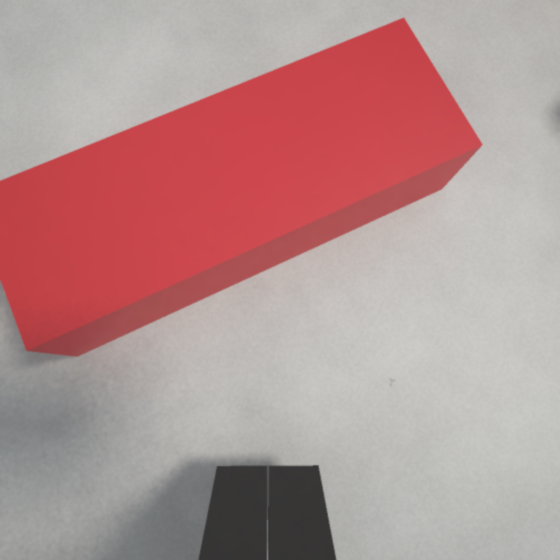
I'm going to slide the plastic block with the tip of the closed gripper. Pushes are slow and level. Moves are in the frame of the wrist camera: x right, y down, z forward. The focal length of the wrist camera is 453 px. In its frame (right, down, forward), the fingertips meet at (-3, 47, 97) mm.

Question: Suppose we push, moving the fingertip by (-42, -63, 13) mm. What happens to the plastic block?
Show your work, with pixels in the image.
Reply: The push goes from (267, 500) to (96, 213).
In the image, it goes mostly up.
The center of mass is at (236, 191).
The push's line passes left of the center of mass.
Pushing up, left of the center of mass, turns it clockwise.
Answer: It slides, and turns clockwise by about 35° (seen from above).
